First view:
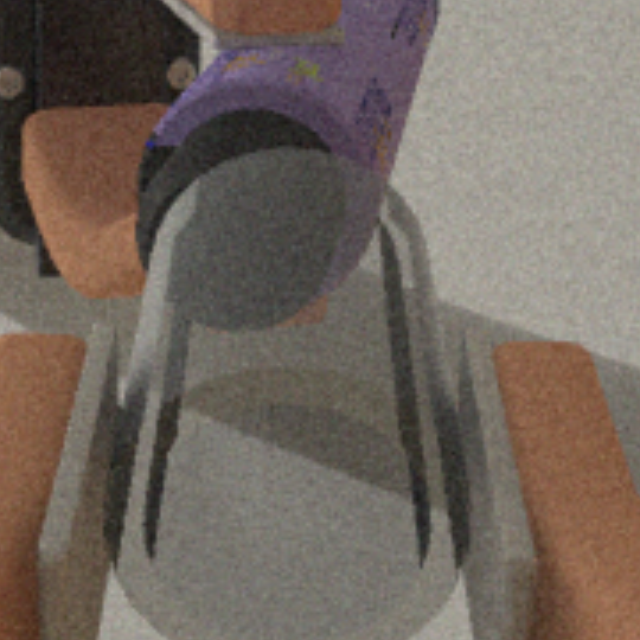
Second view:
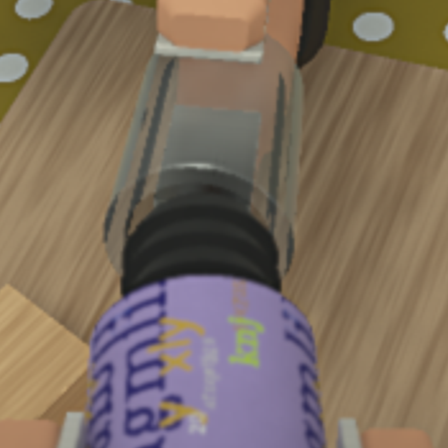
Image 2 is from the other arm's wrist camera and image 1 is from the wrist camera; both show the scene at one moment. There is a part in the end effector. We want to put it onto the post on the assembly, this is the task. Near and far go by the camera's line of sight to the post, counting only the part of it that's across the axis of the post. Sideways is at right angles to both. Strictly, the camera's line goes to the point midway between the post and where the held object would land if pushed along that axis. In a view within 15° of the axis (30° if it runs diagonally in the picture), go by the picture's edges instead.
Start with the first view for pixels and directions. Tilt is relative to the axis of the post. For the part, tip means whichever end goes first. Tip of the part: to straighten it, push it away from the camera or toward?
Away
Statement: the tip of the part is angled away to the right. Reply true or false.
false
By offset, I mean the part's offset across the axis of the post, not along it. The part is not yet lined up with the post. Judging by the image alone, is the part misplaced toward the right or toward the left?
Toward the right
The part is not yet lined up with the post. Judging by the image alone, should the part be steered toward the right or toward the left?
Toward the left
